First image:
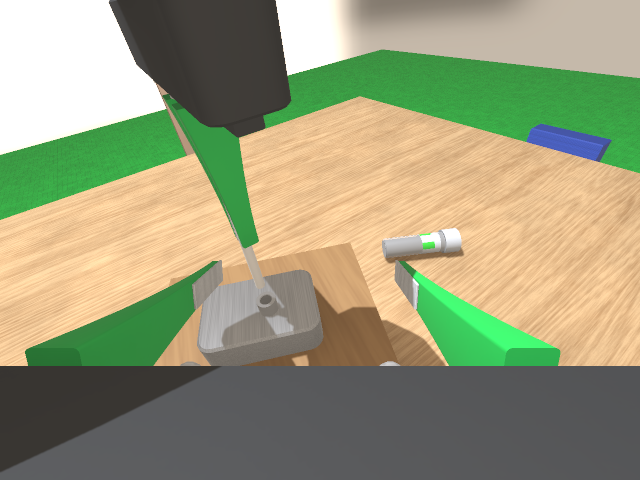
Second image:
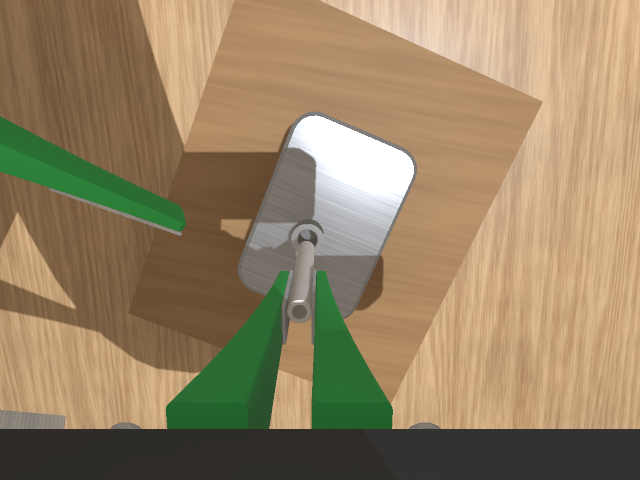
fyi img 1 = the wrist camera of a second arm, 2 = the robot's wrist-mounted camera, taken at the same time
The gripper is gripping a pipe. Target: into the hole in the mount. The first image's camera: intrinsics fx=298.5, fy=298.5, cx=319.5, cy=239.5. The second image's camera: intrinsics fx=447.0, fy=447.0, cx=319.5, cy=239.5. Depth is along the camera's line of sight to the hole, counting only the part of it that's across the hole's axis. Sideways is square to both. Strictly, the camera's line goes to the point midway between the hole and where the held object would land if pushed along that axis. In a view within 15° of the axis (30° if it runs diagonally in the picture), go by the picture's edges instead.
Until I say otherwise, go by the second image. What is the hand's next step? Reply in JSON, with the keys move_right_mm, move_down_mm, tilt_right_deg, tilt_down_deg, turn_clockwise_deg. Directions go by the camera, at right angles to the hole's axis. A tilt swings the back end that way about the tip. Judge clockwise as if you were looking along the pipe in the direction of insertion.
{"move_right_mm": 0.0, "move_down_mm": 0.0, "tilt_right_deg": 0, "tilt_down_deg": 0, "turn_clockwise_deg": 0}
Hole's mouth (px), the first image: (265, 299)
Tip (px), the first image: (260, 285)
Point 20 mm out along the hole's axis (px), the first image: (258, 280)
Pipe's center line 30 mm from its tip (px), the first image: (248, 252)
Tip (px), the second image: (306, 248)
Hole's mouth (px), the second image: (307, 239)
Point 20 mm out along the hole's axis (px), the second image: (306, 251)
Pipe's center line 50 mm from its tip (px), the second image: (301, 291)
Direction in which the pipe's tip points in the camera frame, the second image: [0.00, -0.22, 0.98]
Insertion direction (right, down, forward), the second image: [0.00, -0.22, 0.98]
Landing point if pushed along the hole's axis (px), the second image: (307, 239)
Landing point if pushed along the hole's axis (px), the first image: (265, 299)
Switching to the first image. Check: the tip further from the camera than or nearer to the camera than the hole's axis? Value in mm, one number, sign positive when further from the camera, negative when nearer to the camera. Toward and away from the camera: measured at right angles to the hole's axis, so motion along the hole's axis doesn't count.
0.0
